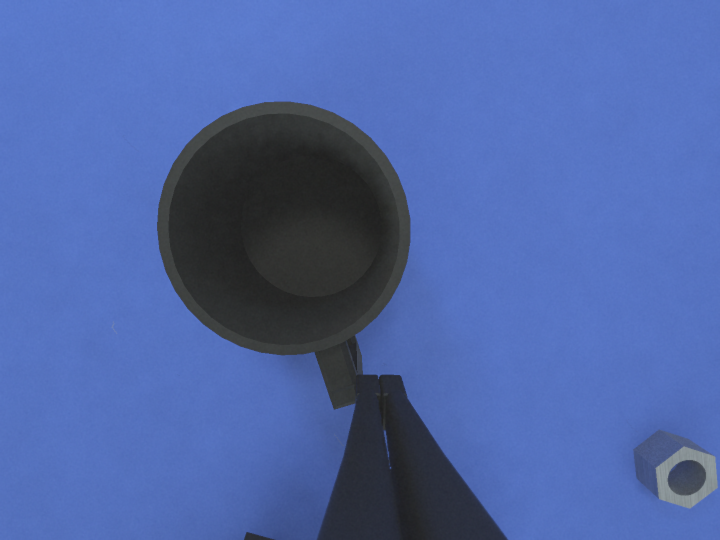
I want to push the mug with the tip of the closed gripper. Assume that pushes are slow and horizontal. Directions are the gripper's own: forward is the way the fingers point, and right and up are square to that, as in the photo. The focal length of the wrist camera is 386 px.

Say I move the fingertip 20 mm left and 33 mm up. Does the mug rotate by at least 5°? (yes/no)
no
